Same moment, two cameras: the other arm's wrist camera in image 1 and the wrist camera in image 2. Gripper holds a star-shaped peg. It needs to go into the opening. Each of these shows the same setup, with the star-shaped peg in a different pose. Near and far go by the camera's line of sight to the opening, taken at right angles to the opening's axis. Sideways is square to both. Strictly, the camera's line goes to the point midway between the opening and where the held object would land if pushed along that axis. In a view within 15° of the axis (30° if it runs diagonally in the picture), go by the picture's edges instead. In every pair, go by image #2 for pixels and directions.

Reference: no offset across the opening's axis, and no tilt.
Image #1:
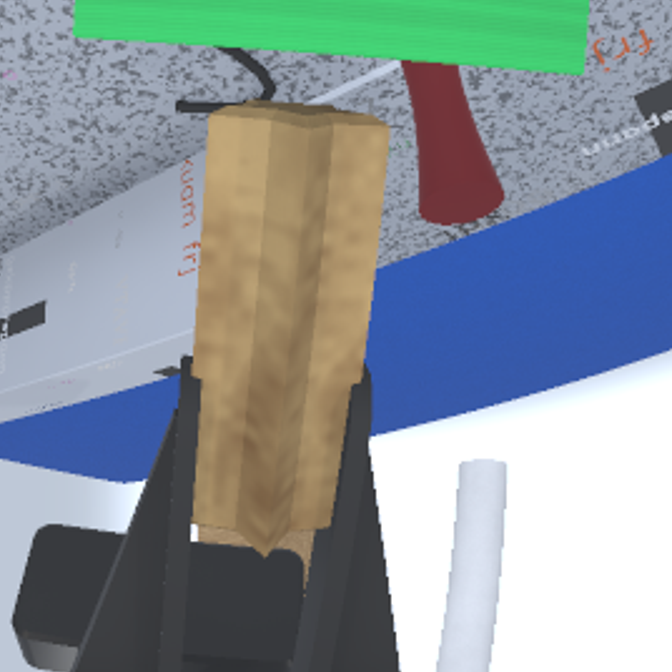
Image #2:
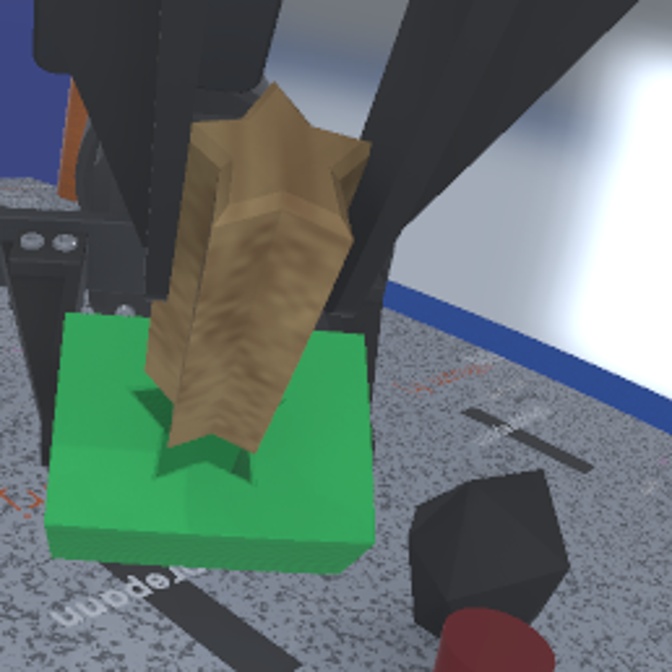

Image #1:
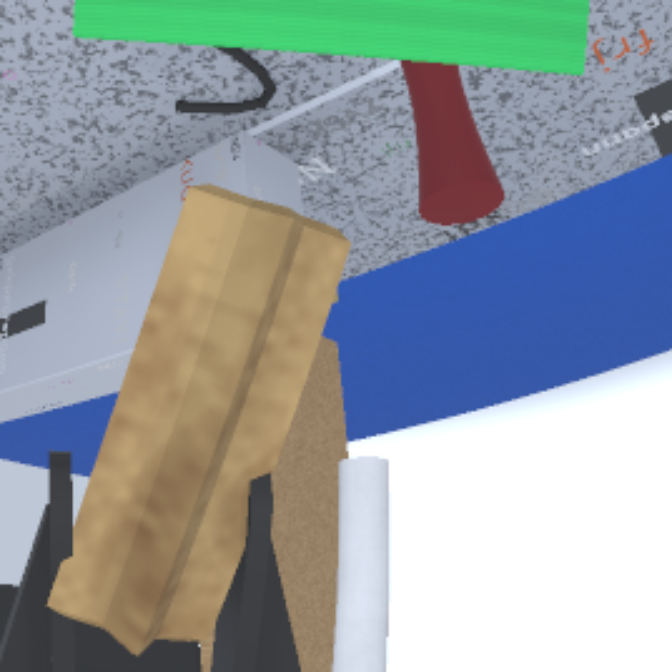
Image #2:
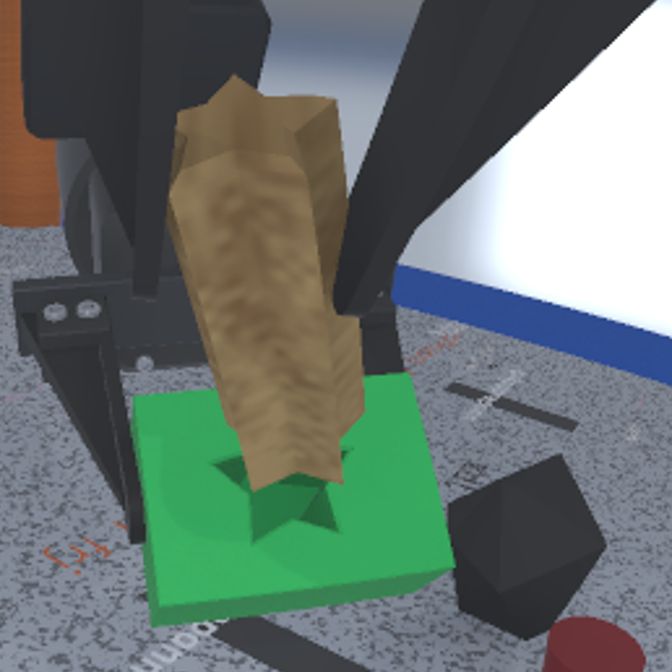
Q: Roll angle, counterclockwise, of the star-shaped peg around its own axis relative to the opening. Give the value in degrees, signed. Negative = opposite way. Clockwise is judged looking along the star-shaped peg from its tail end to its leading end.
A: -10

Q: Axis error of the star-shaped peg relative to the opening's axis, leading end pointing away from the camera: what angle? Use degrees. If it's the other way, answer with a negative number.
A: -2

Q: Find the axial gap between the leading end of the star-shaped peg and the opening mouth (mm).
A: 20.4 mm
